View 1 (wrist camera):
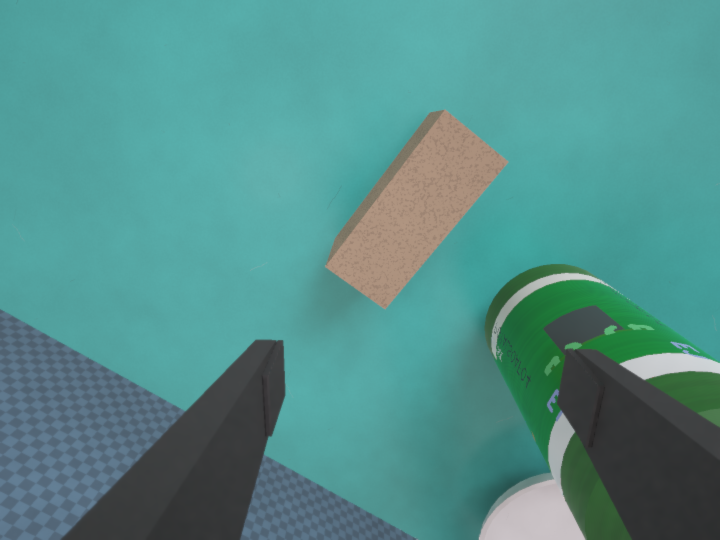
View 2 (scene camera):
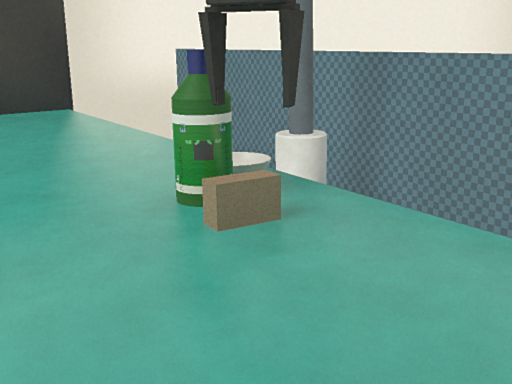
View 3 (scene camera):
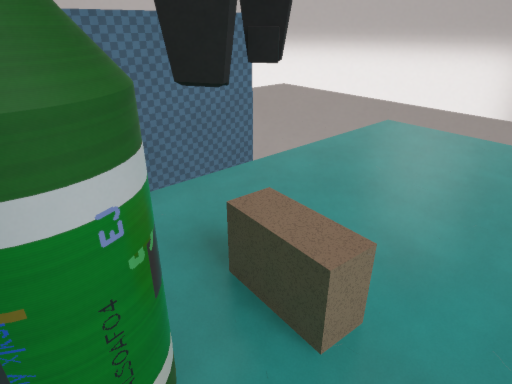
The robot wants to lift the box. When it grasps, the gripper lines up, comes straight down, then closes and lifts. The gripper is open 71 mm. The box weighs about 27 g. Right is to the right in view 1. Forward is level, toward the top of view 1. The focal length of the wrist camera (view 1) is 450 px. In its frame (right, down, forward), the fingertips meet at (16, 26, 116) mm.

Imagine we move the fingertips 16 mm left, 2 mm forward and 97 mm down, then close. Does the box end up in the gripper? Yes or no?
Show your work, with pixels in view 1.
Open fingertips: (289, 254) and (442, 258)
Their height above the table: 18 mm
Way in: clear.
The fingers overlap it by 29 mm from their tips.
Width at the pads: 40 mm
Once gripped, the pads press on it about 10° from head-on.
Weight: about 27 g
Center of mass: (408, 205), 29 mm horizontally from the middle of where it's gripped
The pads can hold that.
Answer: Yes
